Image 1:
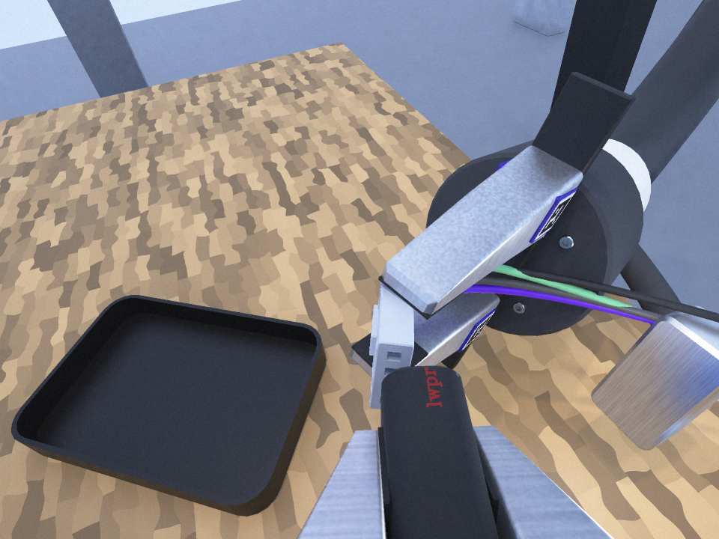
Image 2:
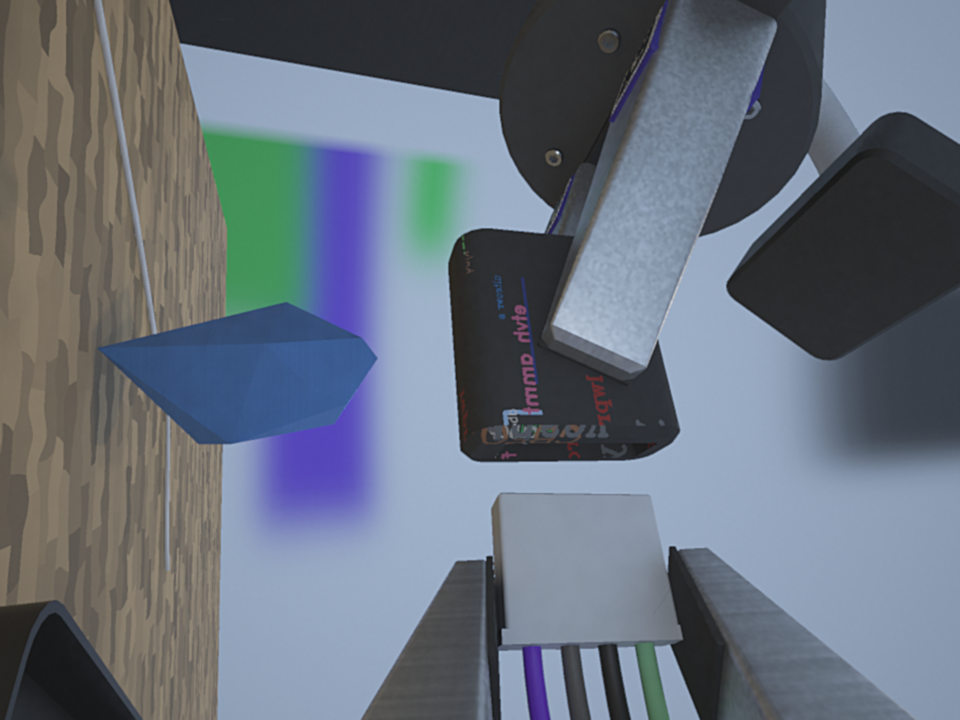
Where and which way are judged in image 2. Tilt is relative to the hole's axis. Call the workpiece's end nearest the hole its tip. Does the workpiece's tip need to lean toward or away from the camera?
It needs to lean toward the camera.
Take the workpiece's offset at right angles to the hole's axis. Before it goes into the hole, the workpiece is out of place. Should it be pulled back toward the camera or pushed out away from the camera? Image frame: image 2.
Pulled back
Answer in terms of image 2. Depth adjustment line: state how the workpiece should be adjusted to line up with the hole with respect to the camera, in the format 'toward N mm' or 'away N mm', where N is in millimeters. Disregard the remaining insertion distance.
toward 4.9 mm
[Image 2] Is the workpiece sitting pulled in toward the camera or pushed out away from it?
Pushed out away from the camera, 4.9 mm.
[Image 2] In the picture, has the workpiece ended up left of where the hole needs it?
Yes
